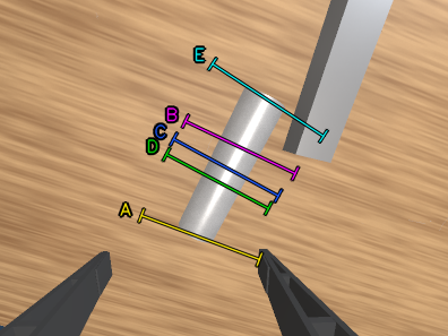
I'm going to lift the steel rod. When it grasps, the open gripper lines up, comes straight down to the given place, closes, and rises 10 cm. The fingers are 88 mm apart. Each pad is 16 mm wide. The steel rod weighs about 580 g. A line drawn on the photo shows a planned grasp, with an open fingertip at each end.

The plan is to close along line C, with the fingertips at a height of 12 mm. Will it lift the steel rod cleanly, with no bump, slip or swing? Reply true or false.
true
